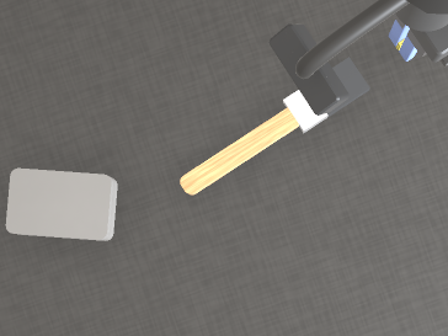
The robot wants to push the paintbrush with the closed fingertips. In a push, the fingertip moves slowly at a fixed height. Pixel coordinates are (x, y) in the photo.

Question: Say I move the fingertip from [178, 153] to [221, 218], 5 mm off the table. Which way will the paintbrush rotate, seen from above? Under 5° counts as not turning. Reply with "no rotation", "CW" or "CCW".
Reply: CCW
